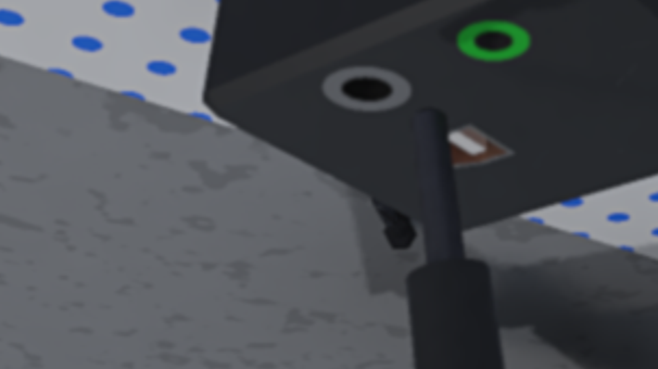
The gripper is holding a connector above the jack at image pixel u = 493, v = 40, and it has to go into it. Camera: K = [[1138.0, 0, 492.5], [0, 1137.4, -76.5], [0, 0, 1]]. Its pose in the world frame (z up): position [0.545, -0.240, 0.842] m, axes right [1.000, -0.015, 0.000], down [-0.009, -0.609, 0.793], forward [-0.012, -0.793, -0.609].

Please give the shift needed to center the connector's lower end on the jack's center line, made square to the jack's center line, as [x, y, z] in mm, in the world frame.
[7.1, 2.5, 0.0]
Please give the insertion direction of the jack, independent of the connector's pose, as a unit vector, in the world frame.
[0.00, 0.00, -1.00]
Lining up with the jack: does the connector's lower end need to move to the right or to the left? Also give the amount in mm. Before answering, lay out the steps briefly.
Tip at [427, 114], jack at [493, 40]
Gap along the axis ≈ 7.7 mm
Pushed straight in, it lands at [430, 53]
Its miss has a component of 63.0 px to the left
Scale that way ≈ 8.98 px/mm
Offset = 63.0 / 8.98 = 7.0 mm
Final answer: Right, 7.0 mm
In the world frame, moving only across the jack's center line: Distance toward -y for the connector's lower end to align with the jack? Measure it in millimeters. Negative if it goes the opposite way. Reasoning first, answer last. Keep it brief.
Move to the right ≈ 7.0 mm, along [1.00, -0.05, 0.00]
Move away from the viewer ≈ -2.8 mm, along [-0.05, -1.00, 0.00]
y: 7.0 × -0.05 + -2.8 × -1.0 = 2.4 mm
Final answer: -2.4
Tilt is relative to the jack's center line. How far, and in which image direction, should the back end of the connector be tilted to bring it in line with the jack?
8° to the left
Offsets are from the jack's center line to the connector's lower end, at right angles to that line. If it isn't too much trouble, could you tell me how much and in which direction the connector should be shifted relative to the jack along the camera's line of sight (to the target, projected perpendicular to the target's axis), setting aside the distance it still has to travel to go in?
2.8 mm toward the camera
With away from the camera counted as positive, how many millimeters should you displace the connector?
-2.8 mm
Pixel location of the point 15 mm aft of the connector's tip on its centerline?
[444, 246]
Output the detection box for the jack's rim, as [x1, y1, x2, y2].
[472, 29, 514, 51]
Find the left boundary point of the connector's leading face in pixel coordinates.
[415, 115]
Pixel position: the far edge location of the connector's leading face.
[428, 120]
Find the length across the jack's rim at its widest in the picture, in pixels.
41 px
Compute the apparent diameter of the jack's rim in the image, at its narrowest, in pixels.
22 px
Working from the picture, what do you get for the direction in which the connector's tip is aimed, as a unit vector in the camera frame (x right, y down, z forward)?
[-0.15, -0.78, 0.61]
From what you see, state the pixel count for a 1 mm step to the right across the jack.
9.0
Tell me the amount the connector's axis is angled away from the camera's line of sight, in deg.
61°
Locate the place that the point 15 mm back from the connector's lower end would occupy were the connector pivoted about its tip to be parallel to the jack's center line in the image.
[422, 248]
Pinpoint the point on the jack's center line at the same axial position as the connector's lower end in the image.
[493, 102]
